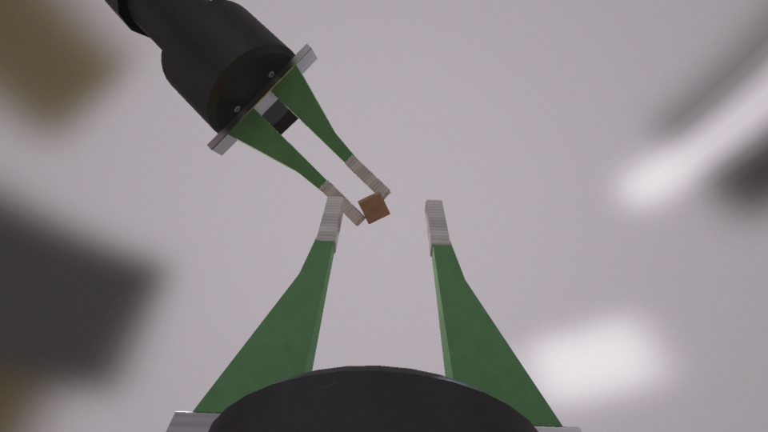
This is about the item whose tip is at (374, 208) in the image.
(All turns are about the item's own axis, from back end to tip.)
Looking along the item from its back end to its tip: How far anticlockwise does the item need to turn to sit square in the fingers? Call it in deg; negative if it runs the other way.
-19.8
